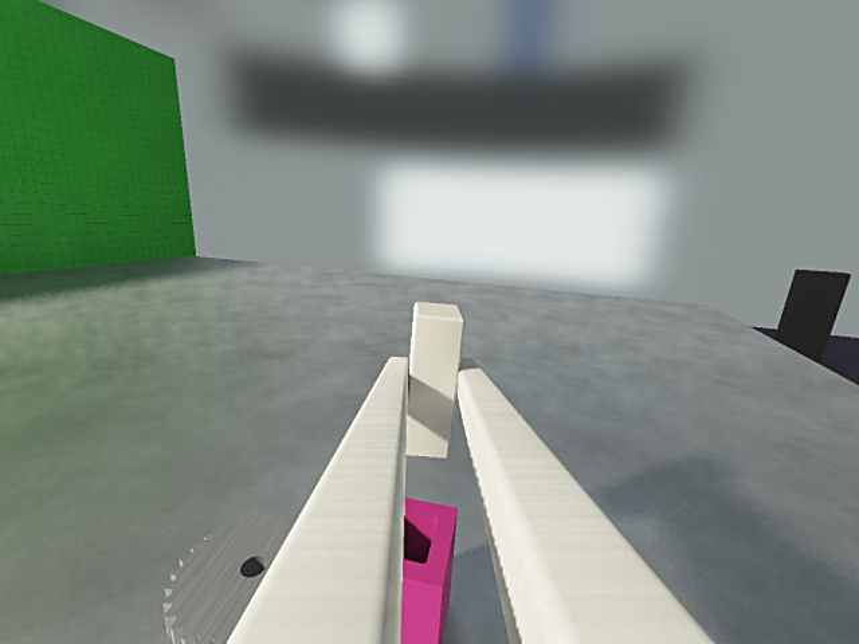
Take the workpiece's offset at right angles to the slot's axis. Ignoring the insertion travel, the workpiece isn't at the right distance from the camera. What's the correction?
Bring it closer to the camera.

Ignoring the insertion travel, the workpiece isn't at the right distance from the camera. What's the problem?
It's too far from the camera.

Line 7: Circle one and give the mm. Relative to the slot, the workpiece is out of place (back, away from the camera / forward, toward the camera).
Back, away from the camera, 17.3 mm

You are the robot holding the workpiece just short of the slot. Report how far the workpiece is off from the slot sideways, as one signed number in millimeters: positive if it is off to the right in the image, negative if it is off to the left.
+3.5 mm

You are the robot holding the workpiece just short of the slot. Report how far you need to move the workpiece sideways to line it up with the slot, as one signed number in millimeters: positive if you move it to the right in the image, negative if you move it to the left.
-3.5 mm

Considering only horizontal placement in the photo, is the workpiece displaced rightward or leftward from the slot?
It's displaced rightward.

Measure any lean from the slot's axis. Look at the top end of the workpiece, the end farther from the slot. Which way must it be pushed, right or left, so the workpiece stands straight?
Left

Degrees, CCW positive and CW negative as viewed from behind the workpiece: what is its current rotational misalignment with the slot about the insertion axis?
14°

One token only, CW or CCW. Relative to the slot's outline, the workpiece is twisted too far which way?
CCW

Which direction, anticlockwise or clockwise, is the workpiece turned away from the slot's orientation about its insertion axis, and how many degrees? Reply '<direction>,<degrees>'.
anticlockwise,14
